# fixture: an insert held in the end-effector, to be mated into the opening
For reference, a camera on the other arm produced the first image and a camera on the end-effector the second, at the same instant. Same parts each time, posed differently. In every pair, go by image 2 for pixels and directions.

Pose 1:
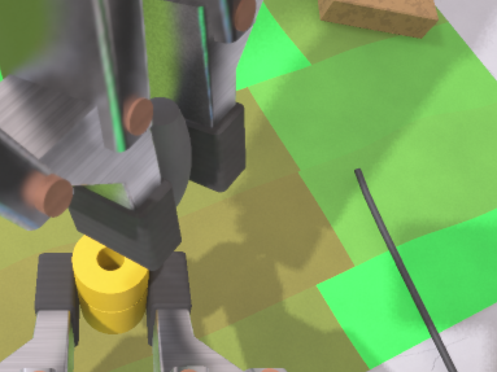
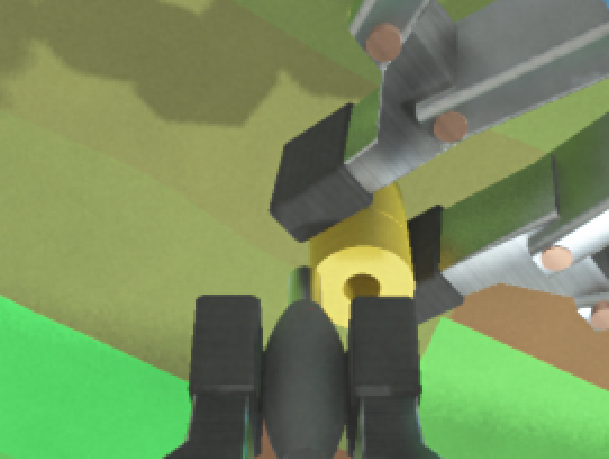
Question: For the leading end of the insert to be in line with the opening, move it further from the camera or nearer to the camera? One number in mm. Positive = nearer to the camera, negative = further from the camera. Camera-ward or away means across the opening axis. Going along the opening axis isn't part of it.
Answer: -4.2
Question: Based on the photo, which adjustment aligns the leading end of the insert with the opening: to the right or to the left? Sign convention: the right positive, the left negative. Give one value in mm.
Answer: 8.6
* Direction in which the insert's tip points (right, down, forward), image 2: [0.02, -0.66, 0.75]

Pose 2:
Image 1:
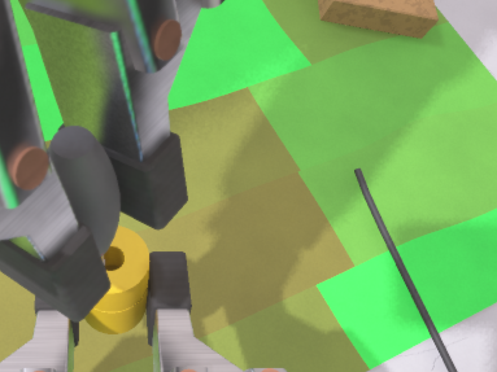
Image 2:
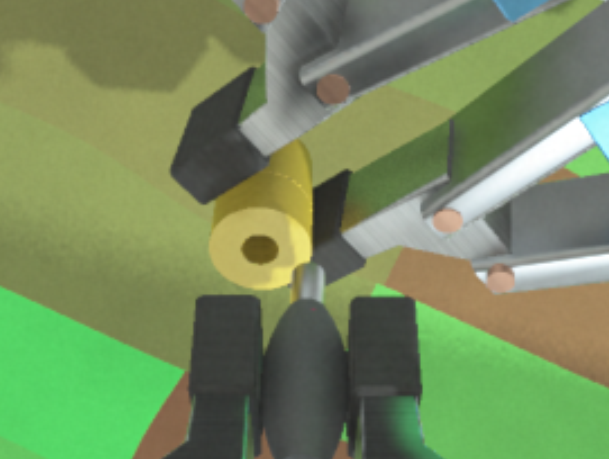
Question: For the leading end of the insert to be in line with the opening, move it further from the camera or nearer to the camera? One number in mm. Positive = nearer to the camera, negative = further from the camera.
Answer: -2.3
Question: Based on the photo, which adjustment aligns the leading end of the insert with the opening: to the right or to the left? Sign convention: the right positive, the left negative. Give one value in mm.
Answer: -7.5
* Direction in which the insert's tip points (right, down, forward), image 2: [0.04, -0.70, 0.72]

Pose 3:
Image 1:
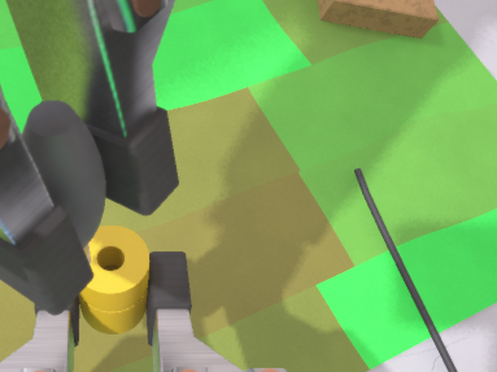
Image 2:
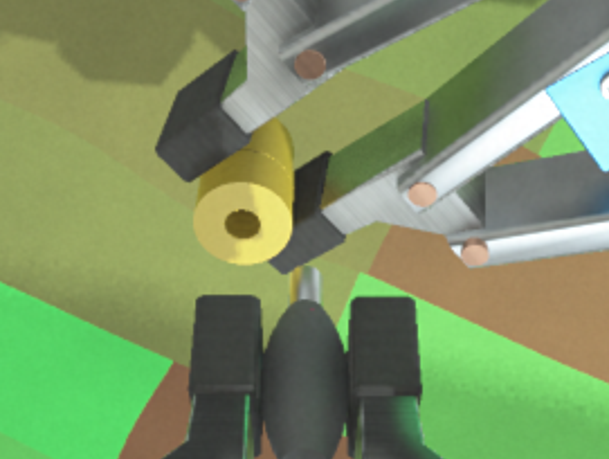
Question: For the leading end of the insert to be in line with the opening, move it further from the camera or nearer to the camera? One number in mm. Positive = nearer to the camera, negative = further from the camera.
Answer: -1.7
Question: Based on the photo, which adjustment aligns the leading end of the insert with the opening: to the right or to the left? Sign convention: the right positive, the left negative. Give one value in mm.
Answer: -10.2
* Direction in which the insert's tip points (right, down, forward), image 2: [0.02, -0.66, 0.75]
